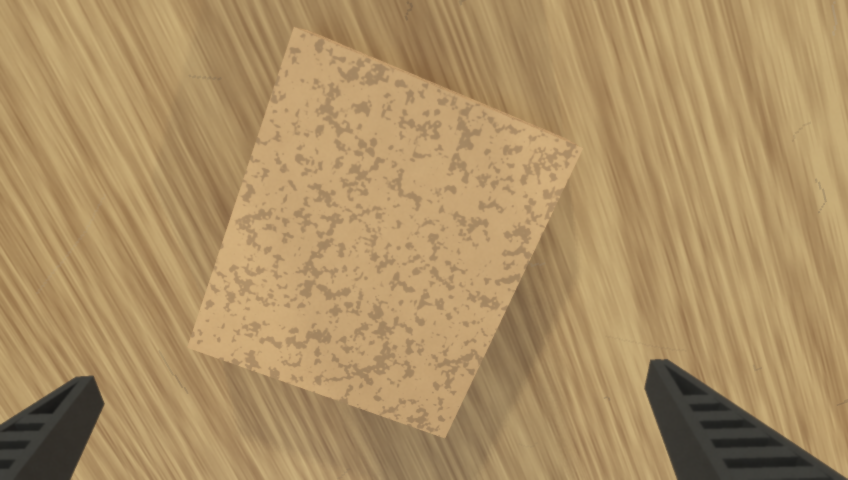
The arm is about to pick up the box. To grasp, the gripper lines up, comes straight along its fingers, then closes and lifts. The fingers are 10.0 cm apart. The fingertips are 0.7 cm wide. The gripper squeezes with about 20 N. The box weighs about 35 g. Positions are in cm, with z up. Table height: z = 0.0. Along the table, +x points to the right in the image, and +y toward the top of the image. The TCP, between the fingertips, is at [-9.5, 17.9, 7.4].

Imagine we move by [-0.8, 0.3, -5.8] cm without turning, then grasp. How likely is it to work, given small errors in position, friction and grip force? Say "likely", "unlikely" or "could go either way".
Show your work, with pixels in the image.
Open fingertips: [173, 270] and [545, 259]
Their height above the table: 1.6 cm
Way in: clear.
The fingers overlap it by 0.6 cm from their tips.
Width at the pads: 8.6 cm
Once gripped, the pads press on it about 25° from head-on.
Weight: about 35 g
Center of mass: [379, 240]
The pads can hold that.
Answer: likely

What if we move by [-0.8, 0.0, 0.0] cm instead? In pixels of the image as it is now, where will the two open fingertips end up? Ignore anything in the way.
[57, 390] and [605, 374]

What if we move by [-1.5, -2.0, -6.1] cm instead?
[161, 343] and [514, 333]
